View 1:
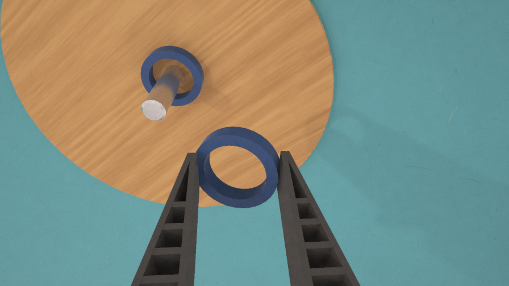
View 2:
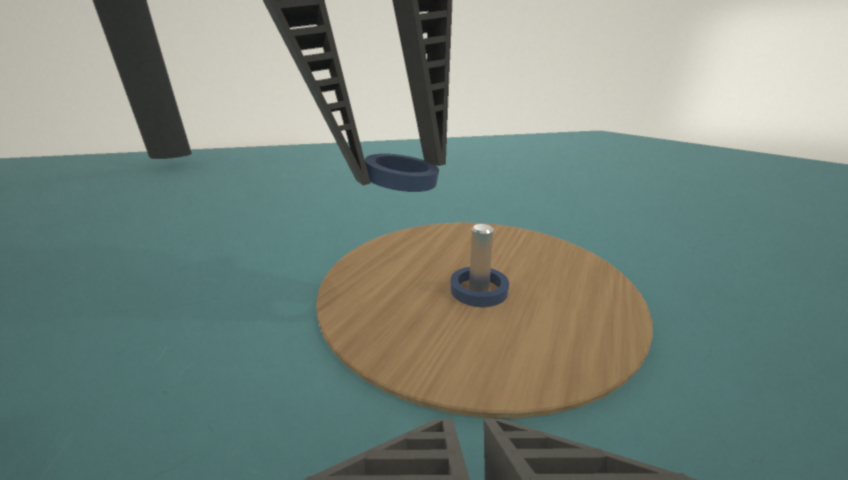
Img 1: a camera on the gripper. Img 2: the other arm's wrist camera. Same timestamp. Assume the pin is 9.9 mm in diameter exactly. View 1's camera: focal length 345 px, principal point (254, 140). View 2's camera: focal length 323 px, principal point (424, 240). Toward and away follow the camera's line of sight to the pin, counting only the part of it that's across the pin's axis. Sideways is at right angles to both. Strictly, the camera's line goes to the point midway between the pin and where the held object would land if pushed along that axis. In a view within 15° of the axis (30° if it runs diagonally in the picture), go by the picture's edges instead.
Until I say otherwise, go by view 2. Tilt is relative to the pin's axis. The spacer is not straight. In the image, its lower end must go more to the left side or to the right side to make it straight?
right
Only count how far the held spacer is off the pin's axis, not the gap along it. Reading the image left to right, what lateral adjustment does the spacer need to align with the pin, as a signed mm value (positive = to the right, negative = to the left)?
+34.3 mm
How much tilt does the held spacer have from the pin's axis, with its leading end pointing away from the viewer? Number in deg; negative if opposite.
3
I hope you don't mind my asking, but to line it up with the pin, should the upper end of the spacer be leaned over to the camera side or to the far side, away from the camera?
Far side
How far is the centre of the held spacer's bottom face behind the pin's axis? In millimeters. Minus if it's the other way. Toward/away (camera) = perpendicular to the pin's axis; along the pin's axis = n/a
-14.2
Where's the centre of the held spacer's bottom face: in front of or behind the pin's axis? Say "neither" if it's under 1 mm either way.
in front
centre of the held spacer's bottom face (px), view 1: (239, 163)
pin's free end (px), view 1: (152, 111)
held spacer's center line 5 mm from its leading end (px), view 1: (235, 172)
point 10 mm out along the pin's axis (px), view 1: (144, 126)
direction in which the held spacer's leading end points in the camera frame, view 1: [0.21, -0.48, 0.85]
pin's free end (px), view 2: (482, 227)
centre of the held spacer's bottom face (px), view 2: (400, 179)
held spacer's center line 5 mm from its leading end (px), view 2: (402, 166)
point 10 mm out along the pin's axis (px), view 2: (483, 206)
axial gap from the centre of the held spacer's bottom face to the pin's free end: 25.6 mm
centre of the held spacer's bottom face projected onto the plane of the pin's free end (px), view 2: (403, 239)
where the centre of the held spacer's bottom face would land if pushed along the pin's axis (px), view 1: (245, 121)
